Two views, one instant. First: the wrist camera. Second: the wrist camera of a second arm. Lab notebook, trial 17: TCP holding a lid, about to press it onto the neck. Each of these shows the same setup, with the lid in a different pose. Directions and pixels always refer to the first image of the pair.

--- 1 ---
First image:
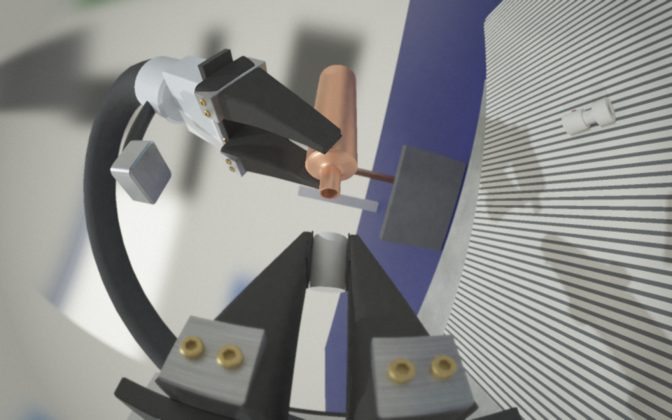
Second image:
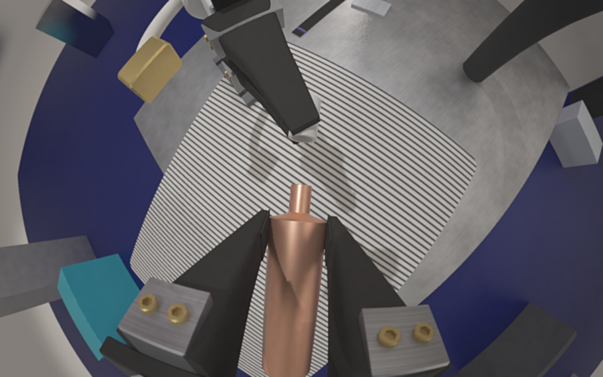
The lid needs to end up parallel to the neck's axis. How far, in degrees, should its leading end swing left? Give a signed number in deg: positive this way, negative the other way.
1

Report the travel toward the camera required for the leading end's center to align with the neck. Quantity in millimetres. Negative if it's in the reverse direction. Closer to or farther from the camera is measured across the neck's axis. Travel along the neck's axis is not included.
-2

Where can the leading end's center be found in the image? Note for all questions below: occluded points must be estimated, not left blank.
x=330, y=238

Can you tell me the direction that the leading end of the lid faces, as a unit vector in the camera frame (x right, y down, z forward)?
[0.05, -0.88, 0.47]

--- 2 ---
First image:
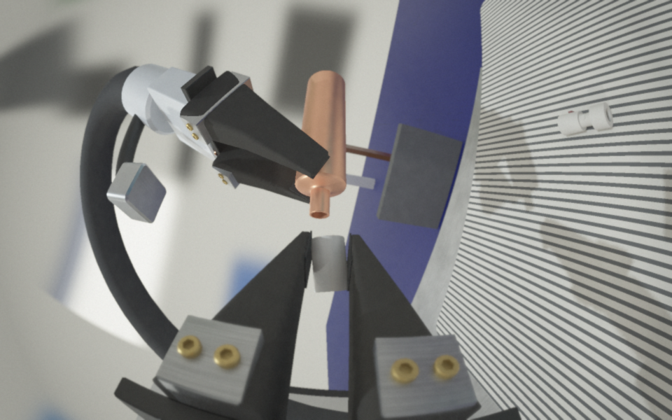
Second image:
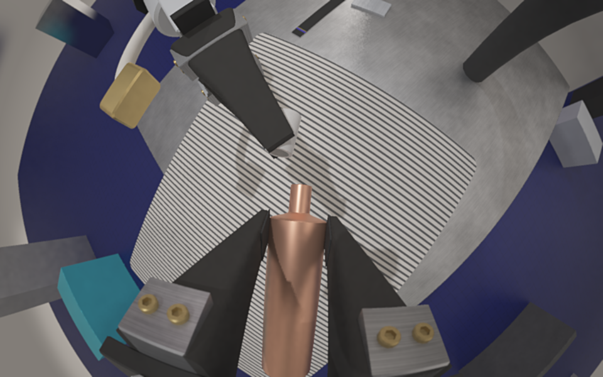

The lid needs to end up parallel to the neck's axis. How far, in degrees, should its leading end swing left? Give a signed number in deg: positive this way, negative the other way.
-6

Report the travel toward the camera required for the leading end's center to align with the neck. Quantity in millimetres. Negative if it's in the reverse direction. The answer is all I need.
-14

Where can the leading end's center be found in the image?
x=327, y=238

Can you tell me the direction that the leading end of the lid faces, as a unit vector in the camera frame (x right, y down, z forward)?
[-0.09, -0.95, 0.30]
